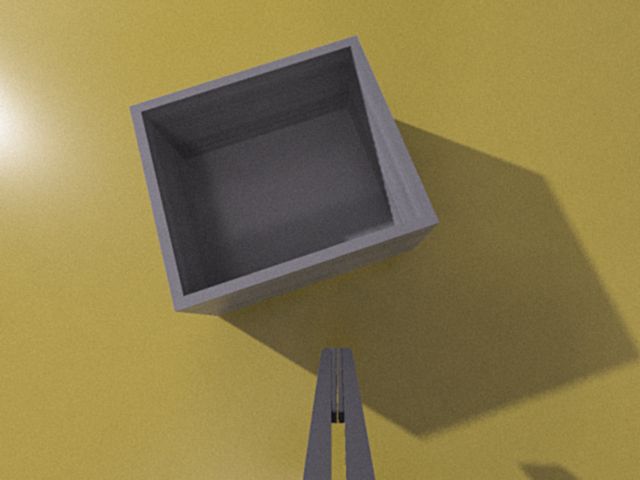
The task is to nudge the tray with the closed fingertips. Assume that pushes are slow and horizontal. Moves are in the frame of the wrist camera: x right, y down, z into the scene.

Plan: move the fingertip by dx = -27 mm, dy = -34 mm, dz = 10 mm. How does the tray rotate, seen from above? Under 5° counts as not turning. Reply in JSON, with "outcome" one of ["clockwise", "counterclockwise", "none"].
{"outcome": "clockwise"}

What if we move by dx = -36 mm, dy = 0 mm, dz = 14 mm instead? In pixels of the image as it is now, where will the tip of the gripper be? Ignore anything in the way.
[238, 340]

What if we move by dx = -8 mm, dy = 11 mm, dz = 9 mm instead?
[313, 376]

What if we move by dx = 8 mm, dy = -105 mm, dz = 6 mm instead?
[357, 47]

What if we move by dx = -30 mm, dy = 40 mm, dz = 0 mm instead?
[247, 471]

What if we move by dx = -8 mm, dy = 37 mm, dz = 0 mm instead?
[313, 464]
